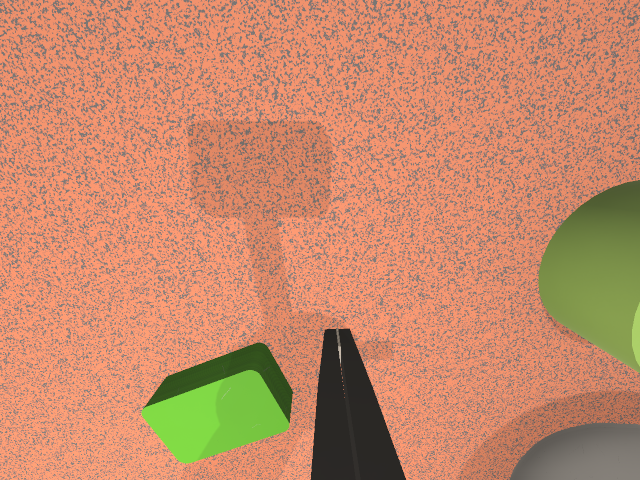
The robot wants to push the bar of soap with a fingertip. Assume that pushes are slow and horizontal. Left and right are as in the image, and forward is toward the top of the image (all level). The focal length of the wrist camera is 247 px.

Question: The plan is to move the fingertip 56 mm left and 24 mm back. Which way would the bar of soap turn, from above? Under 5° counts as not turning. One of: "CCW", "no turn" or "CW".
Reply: CCW

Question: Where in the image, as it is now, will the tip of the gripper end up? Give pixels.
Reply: (249, 369)

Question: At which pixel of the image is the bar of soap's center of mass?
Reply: (223, 402)
